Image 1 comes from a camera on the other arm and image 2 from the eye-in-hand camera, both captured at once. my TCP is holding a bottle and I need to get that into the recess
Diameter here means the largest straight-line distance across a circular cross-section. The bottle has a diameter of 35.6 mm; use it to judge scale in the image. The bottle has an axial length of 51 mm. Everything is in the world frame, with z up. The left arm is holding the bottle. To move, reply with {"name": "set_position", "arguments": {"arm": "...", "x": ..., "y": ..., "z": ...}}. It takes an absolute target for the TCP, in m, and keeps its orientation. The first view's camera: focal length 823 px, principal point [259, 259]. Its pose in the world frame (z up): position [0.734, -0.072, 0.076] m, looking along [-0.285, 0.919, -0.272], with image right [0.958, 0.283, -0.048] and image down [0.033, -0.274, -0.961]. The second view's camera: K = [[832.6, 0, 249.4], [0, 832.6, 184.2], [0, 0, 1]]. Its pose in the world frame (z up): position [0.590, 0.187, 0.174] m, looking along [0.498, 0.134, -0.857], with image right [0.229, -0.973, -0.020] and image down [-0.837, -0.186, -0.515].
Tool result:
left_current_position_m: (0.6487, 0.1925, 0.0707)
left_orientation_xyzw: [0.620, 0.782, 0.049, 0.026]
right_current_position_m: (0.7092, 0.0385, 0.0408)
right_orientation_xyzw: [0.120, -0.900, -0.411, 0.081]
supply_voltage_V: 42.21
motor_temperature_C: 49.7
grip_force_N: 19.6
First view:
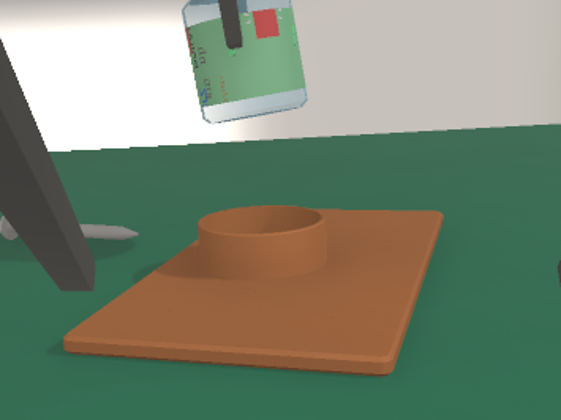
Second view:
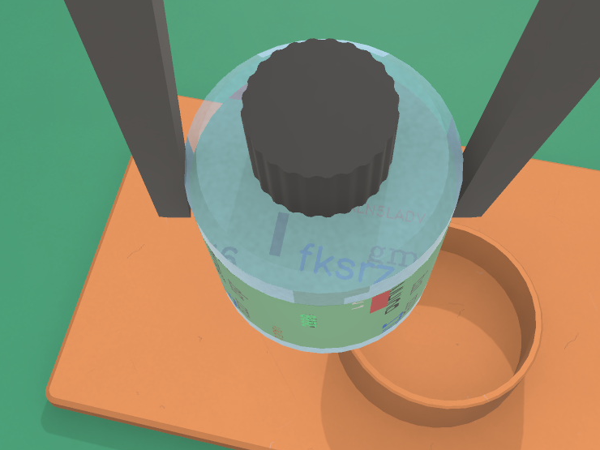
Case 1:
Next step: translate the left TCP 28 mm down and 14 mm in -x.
{"name": "set_position", "arguments": {"arm": "left", "x": 0.6347, "y": 0.1925, "z": 0.0427}}
